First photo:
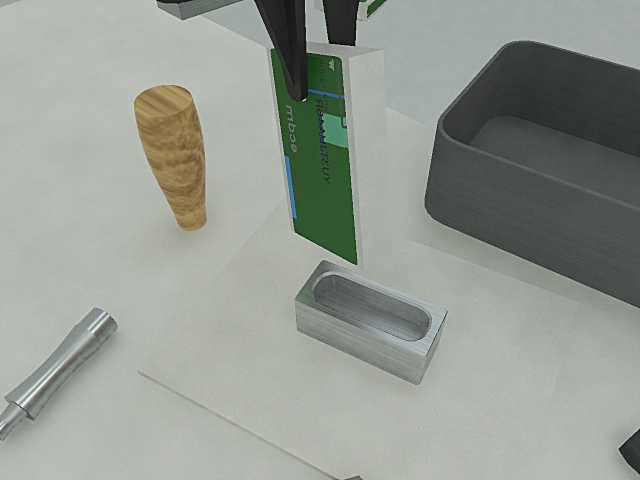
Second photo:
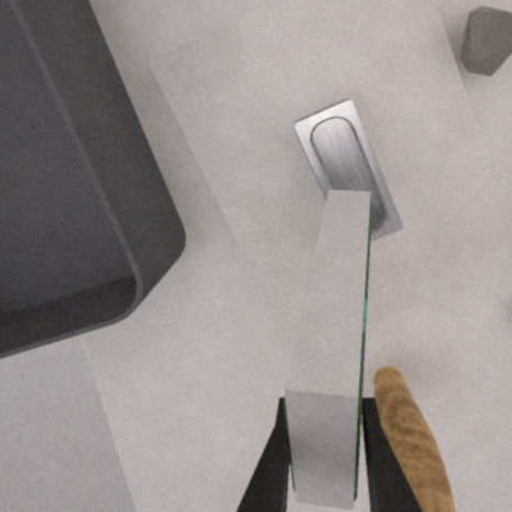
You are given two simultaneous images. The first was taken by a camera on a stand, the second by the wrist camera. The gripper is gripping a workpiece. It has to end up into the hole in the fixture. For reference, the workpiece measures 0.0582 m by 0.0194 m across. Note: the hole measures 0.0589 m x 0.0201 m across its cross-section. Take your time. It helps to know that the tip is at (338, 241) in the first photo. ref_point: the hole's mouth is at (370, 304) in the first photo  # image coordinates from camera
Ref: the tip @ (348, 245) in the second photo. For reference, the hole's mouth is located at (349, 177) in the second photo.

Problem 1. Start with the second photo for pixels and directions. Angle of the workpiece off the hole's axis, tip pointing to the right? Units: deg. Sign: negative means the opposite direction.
12

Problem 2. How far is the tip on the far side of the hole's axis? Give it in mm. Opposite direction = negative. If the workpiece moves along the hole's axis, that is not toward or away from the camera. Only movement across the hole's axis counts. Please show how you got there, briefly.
The second photo: tip at (348, 245), hole at (349, 177)
The first photo: tip at (338, 241), hole at (370, 304)
Let g be the gap along the axis, d the offset away from the second photo's camera, and s the offset to the right in the second photo
s ≈ -8.4 mm
In the second photo it looks 28.6 mm out along the axis: 0.21 g + 0.97 d + 0.1 s = 28.6
In the first photo it looks 28.6 mm out along the axis: 0.6 g + 0.4 d - 0.7 s = 28.6
Solving: g = 20.6 mm, d = 25.9 mm
Answer: 25.9

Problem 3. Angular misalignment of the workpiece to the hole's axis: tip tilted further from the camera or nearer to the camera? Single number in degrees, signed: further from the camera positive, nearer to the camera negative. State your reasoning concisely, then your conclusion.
Tip at (348, 245)
50 mm back along its center line: (337, 335)
If it were straight, that would be at (358, 298)
The difference has a component of 36.0 px further from the camera
At about 2.64 px/mm, that's 36.0 / 2.64 = 13.6 mm
Its back end leans asin(13.6 / 50) = 16° that way, so its tip points nearer to the camera
Answer: -16

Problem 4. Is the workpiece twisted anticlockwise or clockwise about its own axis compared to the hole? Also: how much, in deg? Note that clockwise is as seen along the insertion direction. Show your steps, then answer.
Across its tip, its midline runs from (329, 244) to (368, 246)
Matched to the hole, that would run from (331, 250) to (366, 240)
So it's rolled about 23° clockwise
Answer: clockwise, 23°

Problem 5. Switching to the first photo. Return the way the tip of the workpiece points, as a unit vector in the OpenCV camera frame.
[0.10, 0.88, 0.46]

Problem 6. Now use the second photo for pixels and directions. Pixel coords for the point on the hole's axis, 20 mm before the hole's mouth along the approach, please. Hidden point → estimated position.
(353, 186)

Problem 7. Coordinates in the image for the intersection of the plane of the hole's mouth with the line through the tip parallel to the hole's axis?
(345, 230)

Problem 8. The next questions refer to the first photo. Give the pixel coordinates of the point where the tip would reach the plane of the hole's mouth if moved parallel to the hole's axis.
(337, 269)

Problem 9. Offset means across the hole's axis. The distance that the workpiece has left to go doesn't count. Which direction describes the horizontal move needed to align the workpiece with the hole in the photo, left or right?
Right

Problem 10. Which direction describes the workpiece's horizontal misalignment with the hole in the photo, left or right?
Left
